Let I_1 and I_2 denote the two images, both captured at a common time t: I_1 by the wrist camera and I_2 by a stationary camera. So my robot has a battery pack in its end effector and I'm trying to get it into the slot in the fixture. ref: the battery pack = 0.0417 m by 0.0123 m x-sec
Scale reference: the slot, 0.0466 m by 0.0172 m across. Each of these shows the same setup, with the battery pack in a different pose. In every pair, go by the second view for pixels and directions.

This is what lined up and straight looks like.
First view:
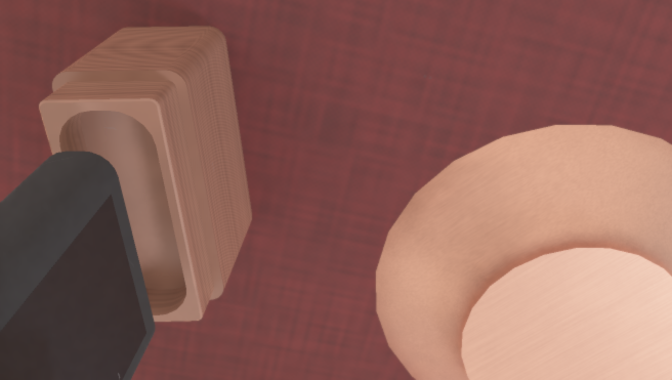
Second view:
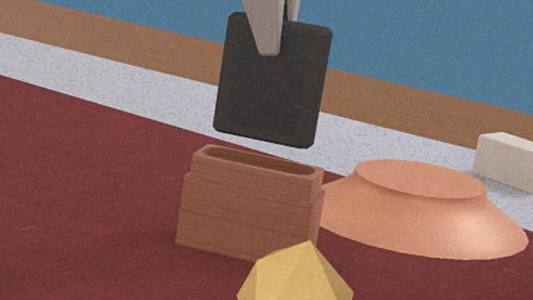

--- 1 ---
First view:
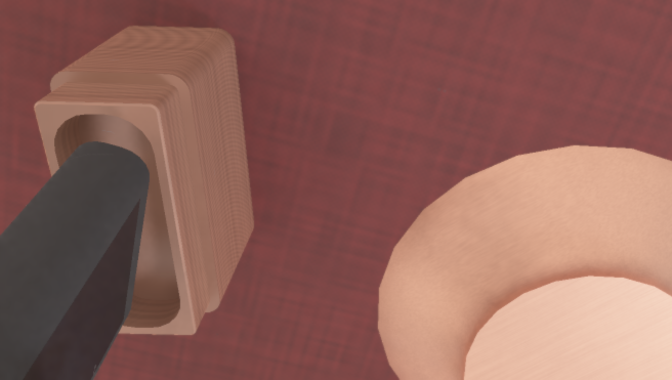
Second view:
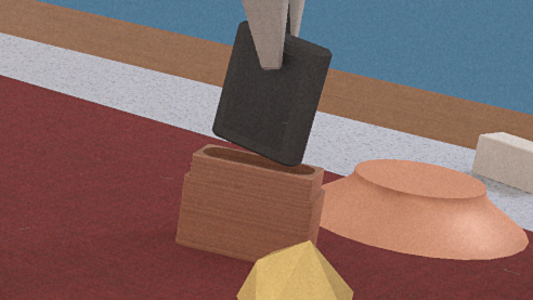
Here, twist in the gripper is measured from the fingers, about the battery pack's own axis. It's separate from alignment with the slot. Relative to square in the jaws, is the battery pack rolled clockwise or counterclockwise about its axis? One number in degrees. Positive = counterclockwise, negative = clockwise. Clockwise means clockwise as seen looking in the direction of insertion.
-19
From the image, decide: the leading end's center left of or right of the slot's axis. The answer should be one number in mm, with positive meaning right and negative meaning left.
-2
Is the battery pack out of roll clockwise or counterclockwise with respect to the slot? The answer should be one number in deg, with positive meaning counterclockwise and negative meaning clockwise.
-18
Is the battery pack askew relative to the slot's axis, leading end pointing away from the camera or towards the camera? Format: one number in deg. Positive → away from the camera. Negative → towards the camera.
+2
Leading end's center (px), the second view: [255, 149]

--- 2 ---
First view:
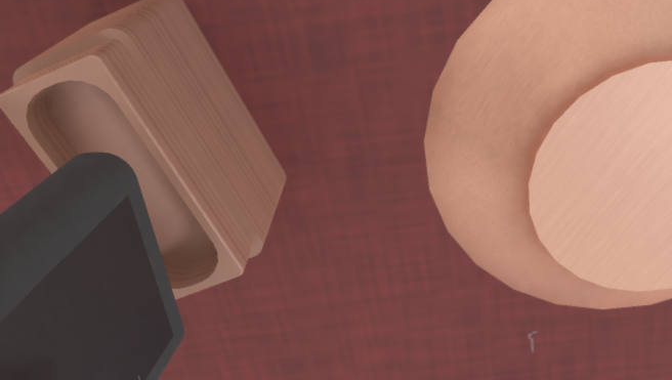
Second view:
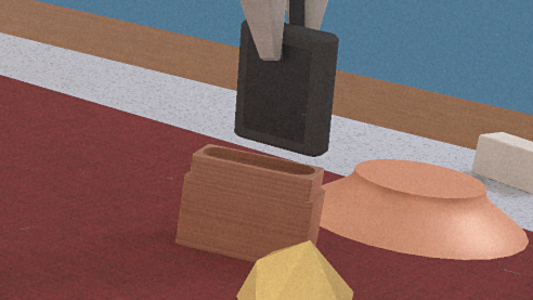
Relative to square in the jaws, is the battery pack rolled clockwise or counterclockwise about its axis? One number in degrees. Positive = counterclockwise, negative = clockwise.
+4
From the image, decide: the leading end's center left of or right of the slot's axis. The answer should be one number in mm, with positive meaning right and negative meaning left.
+7
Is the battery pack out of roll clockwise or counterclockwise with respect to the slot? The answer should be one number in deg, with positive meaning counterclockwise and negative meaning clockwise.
-18
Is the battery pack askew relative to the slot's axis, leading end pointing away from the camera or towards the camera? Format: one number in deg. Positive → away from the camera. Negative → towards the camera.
+5
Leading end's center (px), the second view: [280, 143]

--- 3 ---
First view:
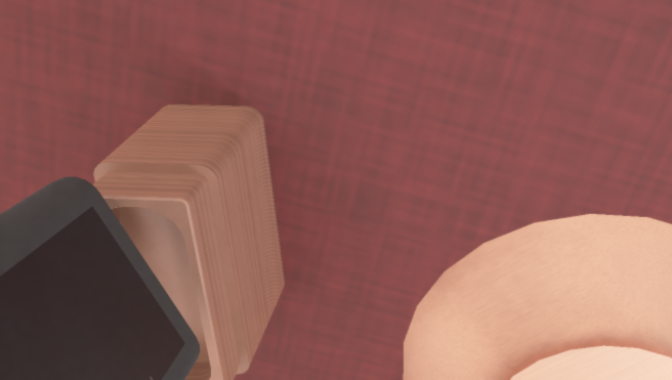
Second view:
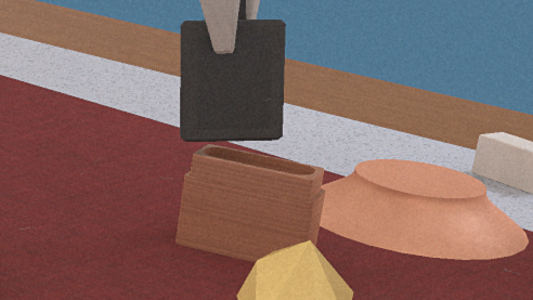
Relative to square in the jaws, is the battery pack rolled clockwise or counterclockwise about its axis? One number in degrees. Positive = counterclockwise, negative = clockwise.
+25
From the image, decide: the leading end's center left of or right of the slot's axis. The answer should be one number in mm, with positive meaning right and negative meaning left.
-12
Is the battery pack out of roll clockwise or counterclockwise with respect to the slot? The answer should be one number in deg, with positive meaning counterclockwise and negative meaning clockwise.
+26
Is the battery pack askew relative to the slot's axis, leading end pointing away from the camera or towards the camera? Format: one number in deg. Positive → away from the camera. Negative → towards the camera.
-5
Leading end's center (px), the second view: [231, 139]

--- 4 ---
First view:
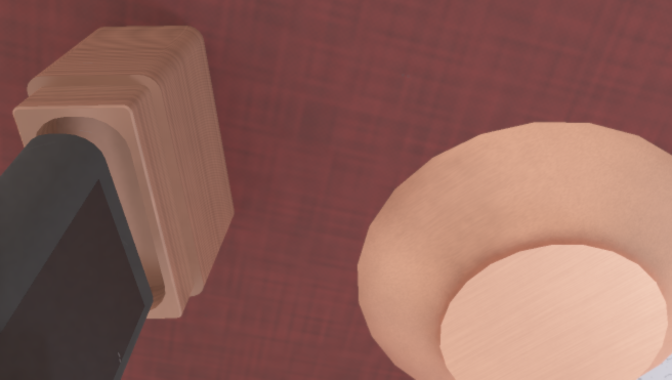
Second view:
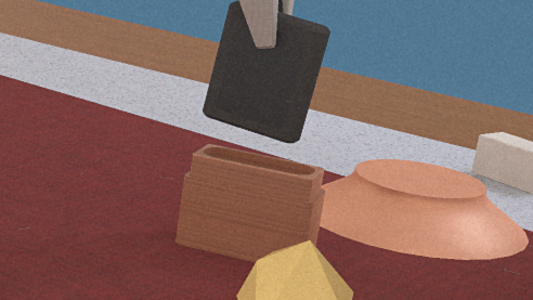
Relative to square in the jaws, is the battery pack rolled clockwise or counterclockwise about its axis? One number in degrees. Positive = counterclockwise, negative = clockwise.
0
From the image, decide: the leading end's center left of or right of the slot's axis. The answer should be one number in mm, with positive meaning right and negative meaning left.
-6
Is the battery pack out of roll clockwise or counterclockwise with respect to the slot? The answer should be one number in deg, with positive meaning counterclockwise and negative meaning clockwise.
0
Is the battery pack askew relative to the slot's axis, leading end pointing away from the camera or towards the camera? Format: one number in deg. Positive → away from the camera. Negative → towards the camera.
+2
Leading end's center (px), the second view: [250, 128]

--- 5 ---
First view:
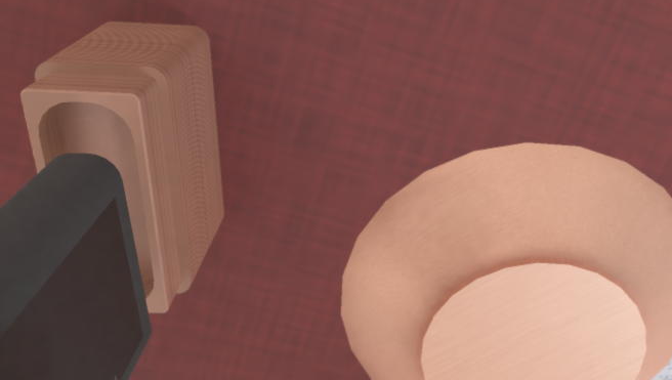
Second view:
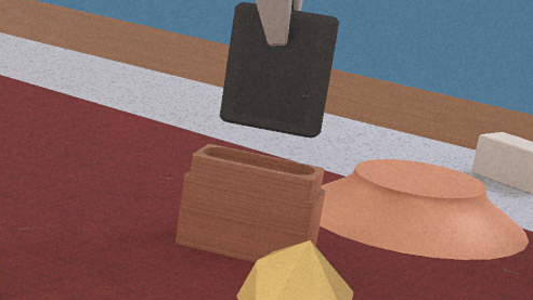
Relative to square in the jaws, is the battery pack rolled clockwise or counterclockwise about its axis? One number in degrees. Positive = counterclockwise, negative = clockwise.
-2
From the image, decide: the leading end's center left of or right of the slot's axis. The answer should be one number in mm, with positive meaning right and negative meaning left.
+2
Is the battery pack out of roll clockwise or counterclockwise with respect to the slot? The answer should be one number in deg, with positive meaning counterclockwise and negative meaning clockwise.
+2
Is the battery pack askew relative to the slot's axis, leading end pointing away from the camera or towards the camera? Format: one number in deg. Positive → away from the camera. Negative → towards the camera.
0
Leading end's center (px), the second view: [269, 127]
